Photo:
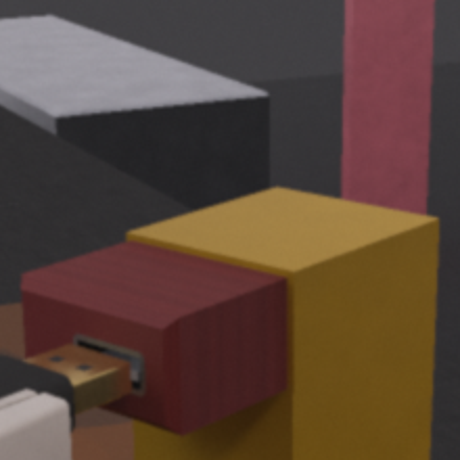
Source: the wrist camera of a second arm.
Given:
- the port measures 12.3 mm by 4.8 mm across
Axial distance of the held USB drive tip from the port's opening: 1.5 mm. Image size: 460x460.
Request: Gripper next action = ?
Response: It's lined up and straight, so slide it straight in.
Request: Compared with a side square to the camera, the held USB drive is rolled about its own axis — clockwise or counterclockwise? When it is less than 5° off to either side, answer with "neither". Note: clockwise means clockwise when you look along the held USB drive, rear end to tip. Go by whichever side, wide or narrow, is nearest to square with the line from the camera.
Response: Clockwise
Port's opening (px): [108, 364]
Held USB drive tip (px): [100, 367]
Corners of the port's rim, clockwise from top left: [76, 338], [140, 358], [141, 391], [78, 370]
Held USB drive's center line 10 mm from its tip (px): [47, 388]
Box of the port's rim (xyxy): [76, 338, 141, 391]
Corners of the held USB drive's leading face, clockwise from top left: [69, 342], [131, 361], [132, 392], [71, 373]
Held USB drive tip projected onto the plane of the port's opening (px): [108, 364]
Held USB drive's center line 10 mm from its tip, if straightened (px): [47, 387]
